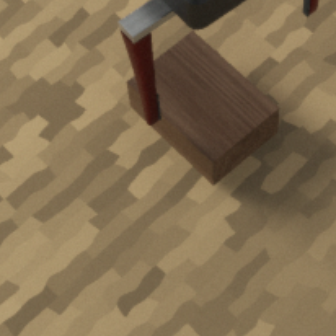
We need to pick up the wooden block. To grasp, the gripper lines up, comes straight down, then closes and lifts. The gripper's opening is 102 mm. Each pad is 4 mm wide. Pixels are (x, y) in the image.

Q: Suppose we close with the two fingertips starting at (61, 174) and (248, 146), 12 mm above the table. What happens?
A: A finger hits the wooden block on the way in.
